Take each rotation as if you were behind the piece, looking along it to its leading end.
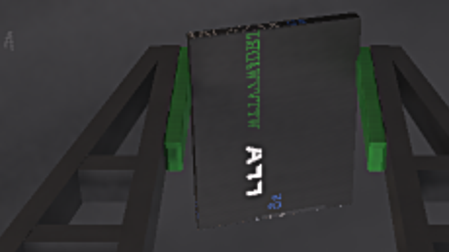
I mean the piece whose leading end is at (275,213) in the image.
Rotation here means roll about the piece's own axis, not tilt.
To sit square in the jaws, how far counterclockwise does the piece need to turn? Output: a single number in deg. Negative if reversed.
-15
